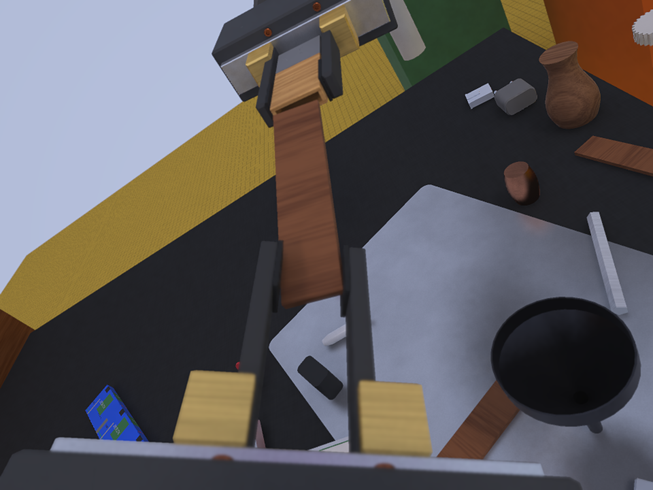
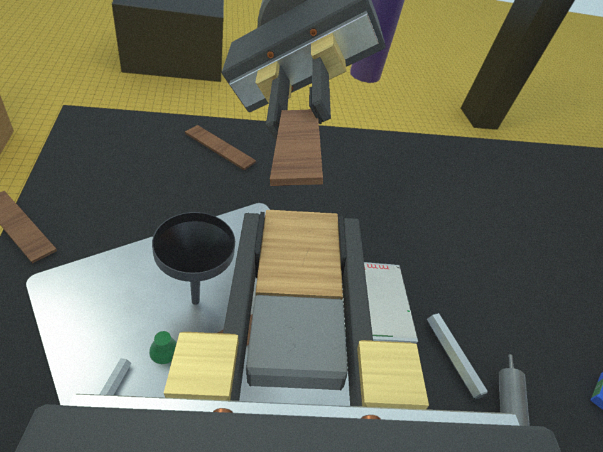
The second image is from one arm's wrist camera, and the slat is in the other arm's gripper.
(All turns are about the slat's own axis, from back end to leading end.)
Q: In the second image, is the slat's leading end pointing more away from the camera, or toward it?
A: Toward

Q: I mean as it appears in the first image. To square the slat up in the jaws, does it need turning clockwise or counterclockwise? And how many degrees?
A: Clockwise, 24 deg
